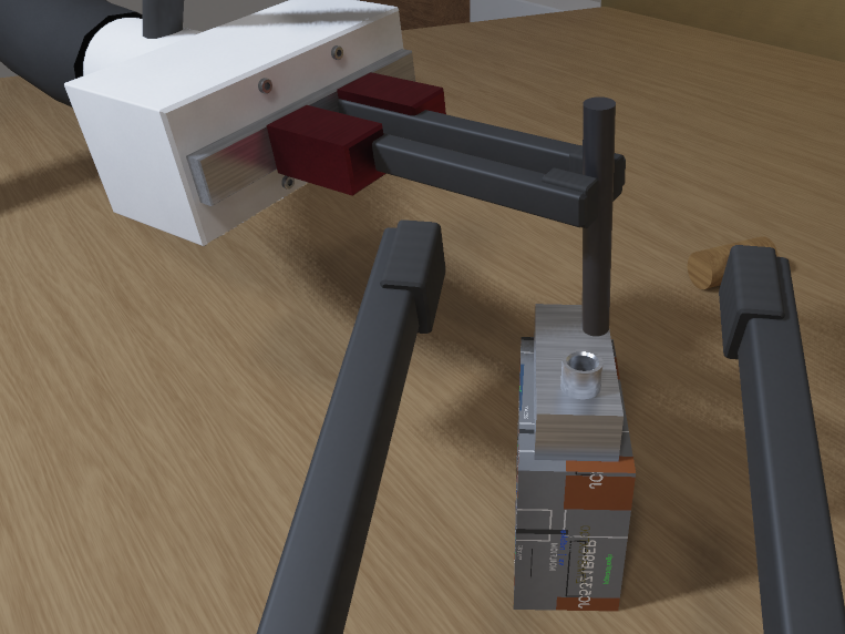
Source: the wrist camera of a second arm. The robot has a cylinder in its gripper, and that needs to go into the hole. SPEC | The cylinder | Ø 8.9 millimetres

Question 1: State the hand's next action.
Tilt the cylinder's rear end 3 degrees right and 7 degrees farther from the camera, pivoting on its tip. Shift the cylinder 3.4 mm left and 1.6 mm farther from the camera. Then push it straight in.
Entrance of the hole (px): (582, 361)
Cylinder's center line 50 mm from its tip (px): (597, 195)
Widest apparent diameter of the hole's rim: 28 px
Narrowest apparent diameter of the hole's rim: 16 px
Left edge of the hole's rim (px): (568, 359)
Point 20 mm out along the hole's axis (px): (586, 310)
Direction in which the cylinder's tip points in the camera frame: [0.03, 0.82, 0.57]
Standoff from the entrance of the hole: 14.9 mm
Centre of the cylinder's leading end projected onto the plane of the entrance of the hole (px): (592, 364)
